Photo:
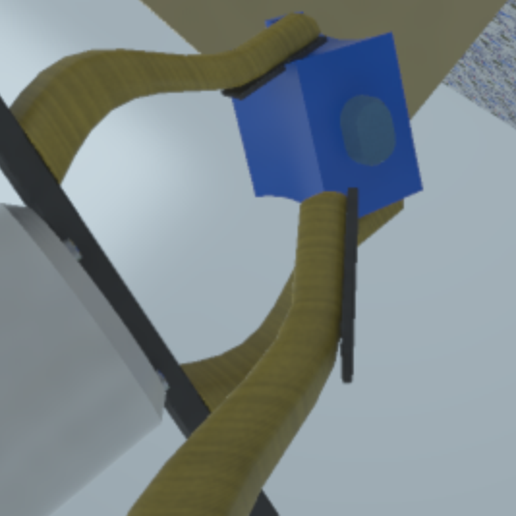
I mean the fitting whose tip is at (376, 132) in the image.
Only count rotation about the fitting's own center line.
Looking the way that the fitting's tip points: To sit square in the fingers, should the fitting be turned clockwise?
yes
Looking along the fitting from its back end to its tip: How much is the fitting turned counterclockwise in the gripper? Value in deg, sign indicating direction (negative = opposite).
16
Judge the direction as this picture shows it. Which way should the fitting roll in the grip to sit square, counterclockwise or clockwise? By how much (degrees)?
counterclockwise, 16 degrees
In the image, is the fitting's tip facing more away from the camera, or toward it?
toward
